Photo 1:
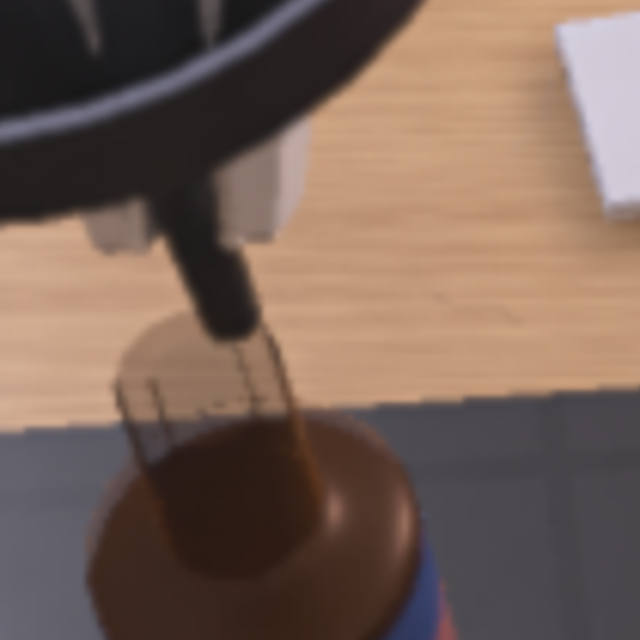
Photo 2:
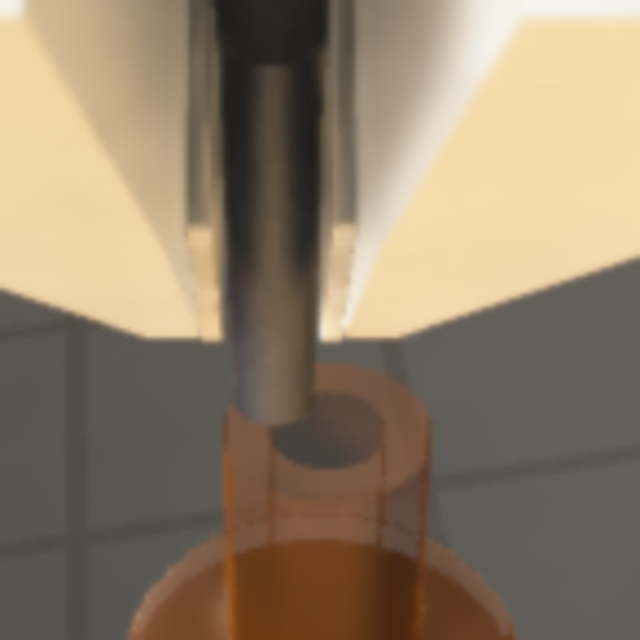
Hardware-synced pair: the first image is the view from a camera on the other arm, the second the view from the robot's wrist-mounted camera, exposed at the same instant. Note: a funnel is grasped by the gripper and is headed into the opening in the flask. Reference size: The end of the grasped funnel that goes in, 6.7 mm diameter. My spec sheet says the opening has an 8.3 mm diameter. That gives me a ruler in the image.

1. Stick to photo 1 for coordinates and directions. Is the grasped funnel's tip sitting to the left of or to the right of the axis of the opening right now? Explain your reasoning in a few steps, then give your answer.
Leading end at [231, 316], opening at [197, 374]
Gap along the axis ≈ 4.5 mm
Pushed straight in, it lands at [242, 350]
Its miss has a component of 49.8 px to the right
Scale that way ≈ 11.71 px/mm
Offset = 49.8 / 11.71 = 4.3 mm
Final answer: right

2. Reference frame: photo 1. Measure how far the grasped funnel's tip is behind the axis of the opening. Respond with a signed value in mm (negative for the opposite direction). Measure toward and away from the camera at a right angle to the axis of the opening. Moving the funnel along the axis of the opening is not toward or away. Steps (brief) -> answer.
Photo 1: leading end at [231, 316], opening at [197, 374]
Photo 2: leading end at [274, 402], opening at [327, 429]
Let g be the gap along the axis, d the offset away from photo 1's camera, and s the offset to the right in photo 1
s ≈ 4.3 mm
In photo 1 it looks 3.6 mm out along the axis: 0.64 g + 0.76 d - 0.01 s = 3.6
In photo 2 it looks 1.7 mm out along the axis: 0.75 g - 0.62 d - 0.23 s = 1.7
Solving: g = 4.5 mm, d = 1.0 mm
Final answer: +1.0

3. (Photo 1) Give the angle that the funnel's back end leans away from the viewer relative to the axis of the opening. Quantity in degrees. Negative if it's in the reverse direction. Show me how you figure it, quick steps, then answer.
If it were straight, the funnel would be seen about 41° from end-on
It's seen about 34° from end-on
Its back end leans 41 - 34 = 7° toward the viewer, so its leading end points away from the viewer
Final answer: -7

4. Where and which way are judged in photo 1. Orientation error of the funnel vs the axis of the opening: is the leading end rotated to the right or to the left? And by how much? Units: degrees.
right, 2°

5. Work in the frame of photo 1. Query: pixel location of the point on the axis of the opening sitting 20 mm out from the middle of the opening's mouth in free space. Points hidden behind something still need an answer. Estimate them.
[147, 221]

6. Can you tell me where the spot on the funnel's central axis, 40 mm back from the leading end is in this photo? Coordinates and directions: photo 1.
[126, 41]

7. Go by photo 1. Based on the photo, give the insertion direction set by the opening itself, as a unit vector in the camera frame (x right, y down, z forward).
[0.19, 0.77, 0.61]

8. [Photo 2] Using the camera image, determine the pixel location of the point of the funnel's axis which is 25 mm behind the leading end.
[271, 56]

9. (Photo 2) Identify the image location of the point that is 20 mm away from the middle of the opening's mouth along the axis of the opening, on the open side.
[332, 192]

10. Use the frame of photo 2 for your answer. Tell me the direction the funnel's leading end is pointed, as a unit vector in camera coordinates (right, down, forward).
[0.01, 0.87, 0.49]

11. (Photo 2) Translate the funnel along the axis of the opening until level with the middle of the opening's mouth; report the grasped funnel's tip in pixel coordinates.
[274, 452]

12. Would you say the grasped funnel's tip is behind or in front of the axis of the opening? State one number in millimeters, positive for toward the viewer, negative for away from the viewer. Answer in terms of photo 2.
+2.4

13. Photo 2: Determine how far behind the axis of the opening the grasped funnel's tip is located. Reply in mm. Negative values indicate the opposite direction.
-2.4
